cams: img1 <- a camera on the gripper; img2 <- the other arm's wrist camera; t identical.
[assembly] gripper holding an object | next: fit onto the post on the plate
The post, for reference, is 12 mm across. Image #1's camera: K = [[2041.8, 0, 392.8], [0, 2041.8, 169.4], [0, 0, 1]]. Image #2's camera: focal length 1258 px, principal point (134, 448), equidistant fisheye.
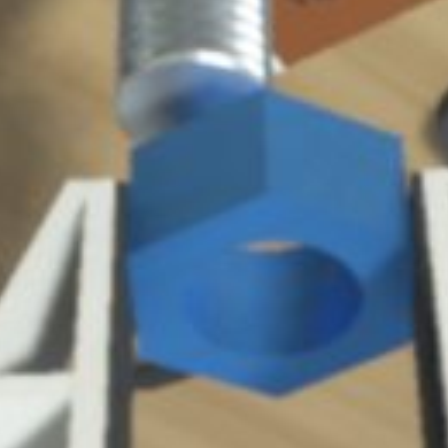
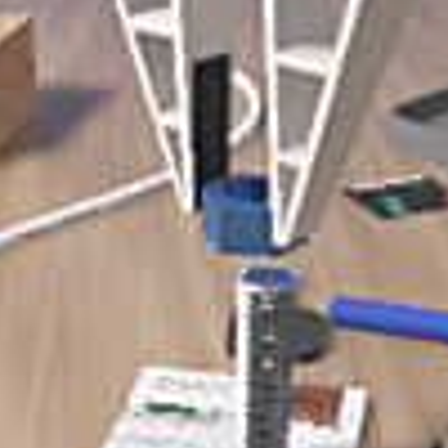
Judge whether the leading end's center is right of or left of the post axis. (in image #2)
left
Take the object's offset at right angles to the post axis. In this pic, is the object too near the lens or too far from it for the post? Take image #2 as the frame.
Too far
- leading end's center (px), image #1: (268, 193)
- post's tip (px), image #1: (194, 113)
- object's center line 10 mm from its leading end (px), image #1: (273, 299)
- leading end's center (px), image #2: (254, 237)
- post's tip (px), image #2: (267, 277)
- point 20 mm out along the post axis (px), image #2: (269, 185)
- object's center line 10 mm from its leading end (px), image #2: (255, 192)
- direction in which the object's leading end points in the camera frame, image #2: [0.03, 0.83, 0.55]
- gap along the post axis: 6.4 mm
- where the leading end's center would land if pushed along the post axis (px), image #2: (254, 266)
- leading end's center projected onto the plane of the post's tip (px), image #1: (266, 130)
